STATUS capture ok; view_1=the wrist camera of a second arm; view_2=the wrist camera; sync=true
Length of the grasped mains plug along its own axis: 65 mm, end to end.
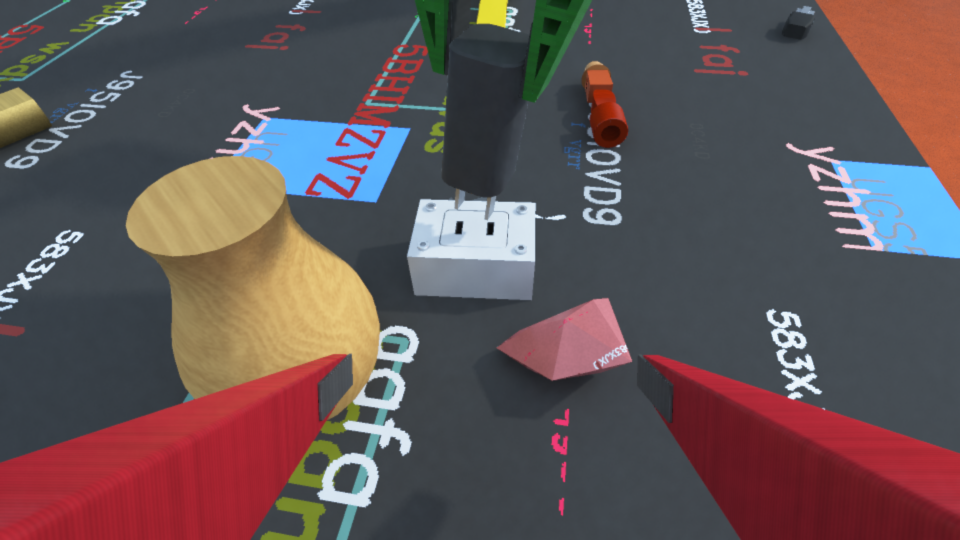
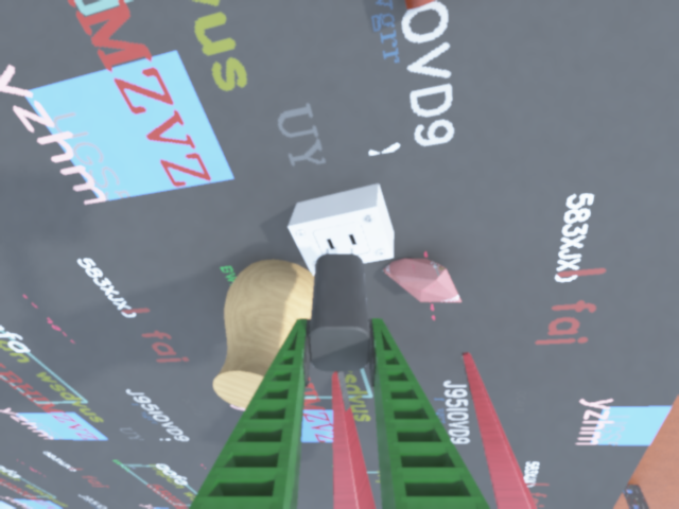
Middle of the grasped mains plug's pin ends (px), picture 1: (473, 210)
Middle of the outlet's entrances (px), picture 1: (474, 228)
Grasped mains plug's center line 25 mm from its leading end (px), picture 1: (480, 156)
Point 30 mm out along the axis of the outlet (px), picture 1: (471, 167)
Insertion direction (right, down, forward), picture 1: [0.03, 0.67, 0.75]
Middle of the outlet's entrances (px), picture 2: (341, 241)
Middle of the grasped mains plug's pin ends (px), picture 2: (339, 252)
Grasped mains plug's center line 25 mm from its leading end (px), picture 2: (339, 283)
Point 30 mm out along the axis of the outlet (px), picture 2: (334, 279)
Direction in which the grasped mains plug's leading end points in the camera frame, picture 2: [0.00, -0.58, 0.81]
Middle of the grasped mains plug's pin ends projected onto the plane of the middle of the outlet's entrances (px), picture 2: (341, 241)
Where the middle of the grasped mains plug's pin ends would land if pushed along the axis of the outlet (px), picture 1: (474, 228)

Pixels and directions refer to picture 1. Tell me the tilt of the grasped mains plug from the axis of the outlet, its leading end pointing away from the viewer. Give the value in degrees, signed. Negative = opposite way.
-1

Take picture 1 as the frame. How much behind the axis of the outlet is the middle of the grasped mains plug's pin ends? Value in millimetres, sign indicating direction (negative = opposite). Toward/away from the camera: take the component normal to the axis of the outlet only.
0.0

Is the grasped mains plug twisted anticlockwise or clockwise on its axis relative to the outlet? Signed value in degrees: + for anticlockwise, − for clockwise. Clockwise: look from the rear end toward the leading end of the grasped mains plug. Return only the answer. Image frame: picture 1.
-19

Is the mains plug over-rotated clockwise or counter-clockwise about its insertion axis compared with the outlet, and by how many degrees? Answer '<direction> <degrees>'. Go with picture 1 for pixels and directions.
clockwise 19

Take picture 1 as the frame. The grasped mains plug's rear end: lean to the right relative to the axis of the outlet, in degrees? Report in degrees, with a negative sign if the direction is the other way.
8
